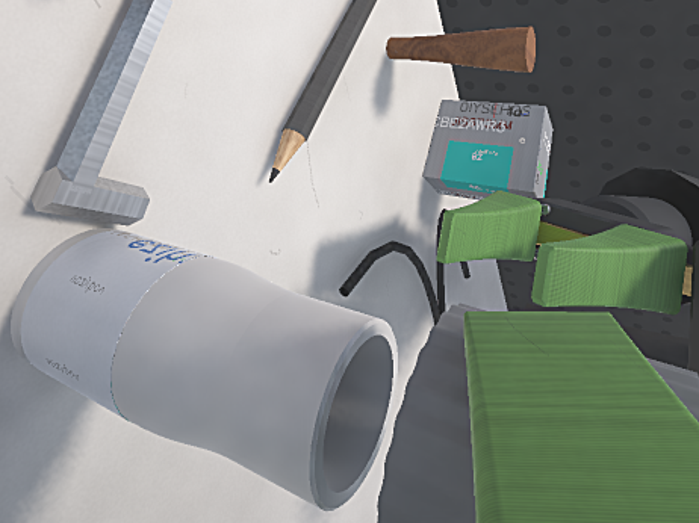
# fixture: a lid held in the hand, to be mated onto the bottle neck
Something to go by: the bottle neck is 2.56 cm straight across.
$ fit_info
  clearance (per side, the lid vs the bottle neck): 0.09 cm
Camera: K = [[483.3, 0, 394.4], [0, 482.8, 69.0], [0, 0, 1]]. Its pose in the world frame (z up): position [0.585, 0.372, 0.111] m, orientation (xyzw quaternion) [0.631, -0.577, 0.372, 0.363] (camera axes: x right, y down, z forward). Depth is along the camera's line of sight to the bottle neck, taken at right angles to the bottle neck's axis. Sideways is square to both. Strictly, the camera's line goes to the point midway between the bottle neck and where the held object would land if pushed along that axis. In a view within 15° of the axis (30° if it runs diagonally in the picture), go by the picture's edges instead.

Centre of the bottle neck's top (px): [362, 408]
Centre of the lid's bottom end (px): [435, 435]
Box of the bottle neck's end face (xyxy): [314, 323, 397, 508]
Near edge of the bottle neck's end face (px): [328, 395]
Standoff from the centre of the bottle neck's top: 1.42 cm
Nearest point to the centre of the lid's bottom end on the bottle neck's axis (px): [447, 443]
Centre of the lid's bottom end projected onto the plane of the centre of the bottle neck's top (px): [346, 398]

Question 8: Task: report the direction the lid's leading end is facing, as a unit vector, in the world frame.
[0.03, 0.00, -1.00]

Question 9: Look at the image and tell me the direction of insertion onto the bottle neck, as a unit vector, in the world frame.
[0.00, 0.00, -1.00]

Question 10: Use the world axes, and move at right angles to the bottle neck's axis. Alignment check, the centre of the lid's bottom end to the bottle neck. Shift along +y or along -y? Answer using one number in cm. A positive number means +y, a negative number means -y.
-0.50

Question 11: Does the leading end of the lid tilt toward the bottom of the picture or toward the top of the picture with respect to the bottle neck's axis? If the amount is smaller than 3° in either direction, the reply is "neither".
neither

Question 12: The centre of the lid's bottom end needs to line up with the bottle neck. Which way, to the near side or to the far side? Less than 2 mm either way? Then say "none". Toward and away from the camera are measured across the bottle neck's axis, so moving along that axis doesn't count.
Far side

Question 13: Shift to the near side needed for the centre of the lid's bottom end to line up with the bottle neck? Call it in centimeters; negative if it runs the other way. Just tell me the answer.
-0.65

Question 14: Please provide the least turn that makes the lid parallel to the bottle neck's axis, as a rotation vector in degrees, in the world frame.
[0, 1, 0]

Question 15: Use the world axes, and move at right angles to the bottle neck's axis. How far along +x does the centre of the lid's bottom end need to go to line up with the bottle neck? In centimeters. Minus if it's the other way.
-0.41
